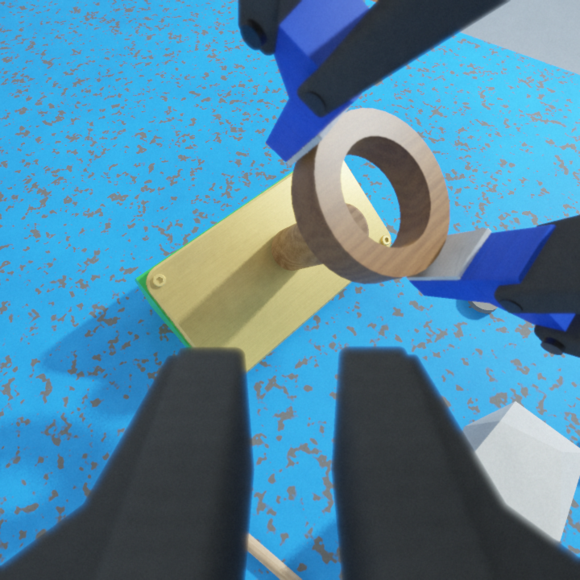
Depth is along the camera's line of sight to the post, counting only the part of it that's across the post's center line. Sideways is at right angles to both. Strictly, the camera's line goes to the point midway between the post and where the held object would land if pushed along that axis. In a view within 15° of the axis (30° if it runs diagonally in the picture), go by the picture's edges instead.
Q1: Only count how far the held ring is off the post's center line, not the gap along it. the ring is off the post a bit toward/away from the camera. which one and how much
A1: toward, 7.8 mm
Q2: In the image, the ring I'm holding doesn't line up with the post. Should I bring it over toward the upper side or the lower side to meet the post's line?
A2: lower
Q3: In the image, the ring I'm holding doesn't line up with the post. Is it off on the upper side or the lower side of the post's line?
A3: upper
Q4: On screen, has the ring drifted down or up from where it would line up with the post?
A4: Up
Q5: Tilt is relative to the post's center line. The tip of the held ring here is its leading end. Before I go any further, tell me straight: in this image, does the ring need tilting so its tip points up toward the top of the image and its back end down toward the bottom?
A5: Yes
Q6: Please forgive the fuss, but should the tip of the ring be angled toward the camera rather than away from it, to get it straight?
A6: No
